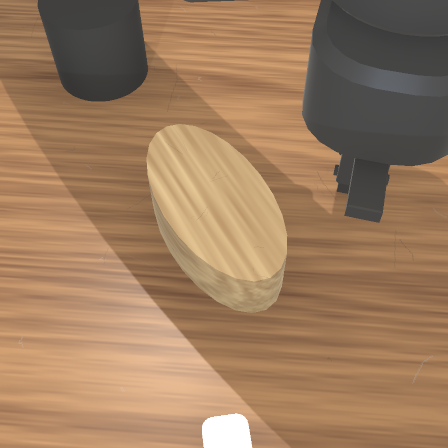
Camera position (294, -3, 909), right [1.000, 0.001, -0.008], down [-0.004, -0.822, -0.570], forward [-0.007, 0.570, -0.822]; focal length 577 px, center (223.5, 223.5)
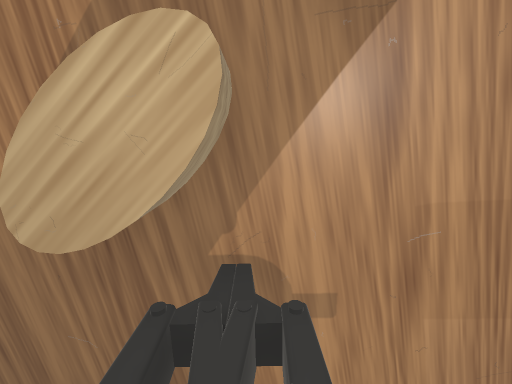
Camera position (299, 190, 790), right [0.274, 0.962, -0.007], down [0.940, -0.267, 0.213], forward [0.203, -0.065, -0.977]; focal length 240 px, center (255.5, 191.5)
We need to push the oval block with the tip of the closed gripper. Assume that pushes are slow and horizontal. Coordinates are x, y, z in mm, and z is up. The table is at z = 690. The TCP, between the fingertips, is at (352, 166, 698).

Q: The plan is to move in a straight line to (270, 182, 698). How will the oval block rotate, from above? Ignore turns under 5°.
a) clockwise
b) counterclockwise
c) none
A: b

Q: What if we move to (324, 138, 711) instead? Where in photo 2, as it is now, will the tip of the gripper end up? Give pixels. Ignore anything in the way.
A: (137, 248)
